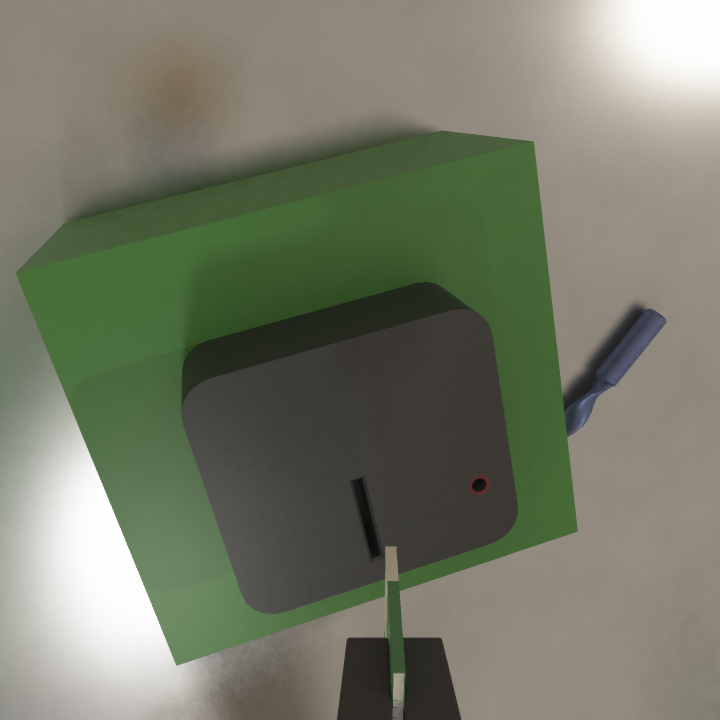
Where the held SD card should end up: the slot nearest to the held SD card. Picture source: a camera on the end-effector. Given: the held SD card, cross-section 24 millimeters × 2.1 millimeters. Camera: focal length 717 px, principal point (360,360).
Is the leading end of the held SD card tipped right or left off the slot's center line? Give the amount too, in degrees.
13.1 degrees right
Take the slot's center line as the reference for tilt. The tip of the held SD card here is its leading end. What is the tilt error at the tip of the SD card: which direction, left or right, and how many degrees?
Right, 13.1°
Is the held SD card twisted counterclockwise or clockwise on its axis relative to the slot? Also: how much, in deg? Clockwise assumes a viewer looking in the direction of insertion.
11.9 degrees clockwise
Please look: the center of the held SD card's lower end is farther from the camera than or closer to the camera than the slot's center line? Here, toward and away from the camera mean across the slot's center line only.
Closer
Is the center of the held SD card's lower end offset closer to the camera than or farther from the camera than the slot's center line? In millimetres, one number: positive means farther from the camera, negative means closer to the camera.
-7.6
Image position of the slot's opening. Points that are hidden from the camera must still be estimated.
(367,520)
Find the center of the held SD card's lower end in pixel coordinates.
(389,593)
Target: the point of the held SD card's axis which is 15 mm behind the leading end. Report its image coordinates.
(393,649)
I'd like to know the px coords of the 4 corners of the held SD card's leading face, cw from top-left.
(385,545), (396,545), (393,638), (384,638)
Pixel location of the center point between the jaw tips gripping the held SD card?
(393,670)
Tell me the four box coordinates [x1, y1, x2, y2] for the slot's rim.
[352, 479, 381, 560]
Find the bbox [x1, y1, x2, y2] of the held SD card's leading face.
[384, 545, 396, 638]
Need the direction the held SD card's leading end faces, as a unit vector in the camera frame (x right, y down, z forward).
[0.00, -0.39, 0.92]
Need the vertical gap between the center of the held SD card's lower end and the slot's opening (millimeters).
37.5
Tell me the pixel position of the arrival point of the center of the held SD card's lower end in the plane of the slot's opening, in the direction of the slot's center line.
(351,500)
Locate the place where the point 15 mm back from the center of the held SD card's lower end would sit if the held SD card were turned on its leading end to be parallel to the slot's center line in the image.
(411,644)
